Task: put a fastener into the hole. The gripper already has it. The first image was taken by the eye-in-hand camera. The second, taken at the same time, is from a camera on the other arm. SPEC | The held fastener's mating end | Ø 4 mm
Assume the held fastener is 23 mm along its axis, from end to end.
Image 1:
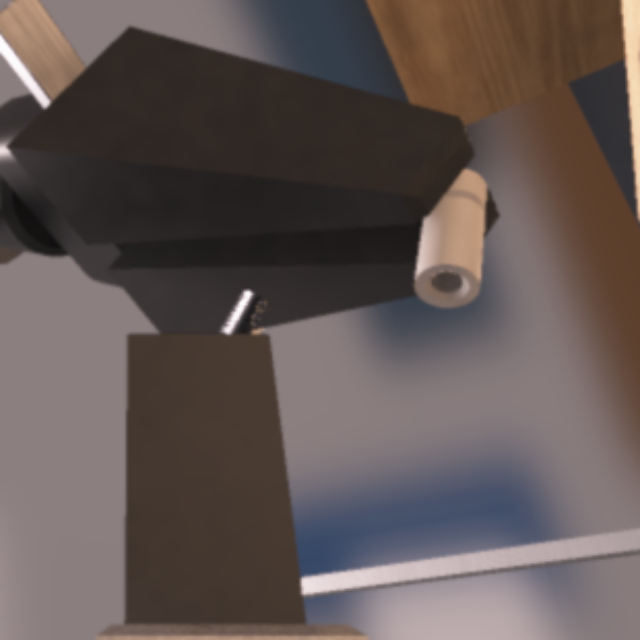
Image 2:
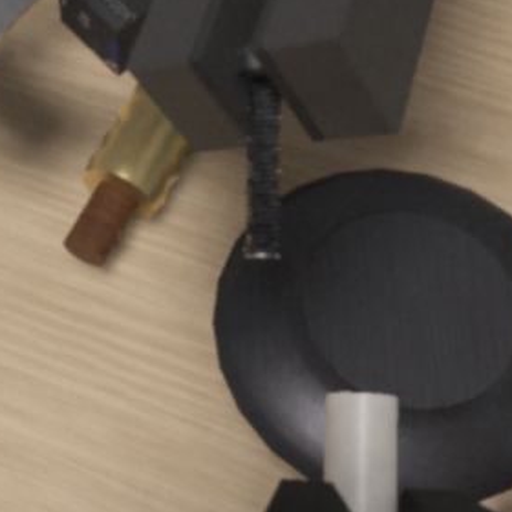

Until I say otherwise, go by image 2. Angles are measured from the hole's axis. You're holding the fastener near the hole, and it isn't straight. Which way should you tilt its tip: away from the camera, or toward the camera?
toward
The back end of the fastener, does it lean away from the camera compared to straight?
No
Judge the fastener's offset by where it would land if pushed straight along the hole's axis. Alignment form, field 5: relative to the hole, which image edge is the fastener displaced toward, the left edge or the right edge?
Left edge
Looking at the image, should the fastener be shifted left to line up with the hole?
No
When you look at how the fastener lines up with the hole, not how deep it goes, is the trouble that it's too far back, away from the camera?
No
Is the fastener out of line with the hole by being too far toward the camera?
Yes
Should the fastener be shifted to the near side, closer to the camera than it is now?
No
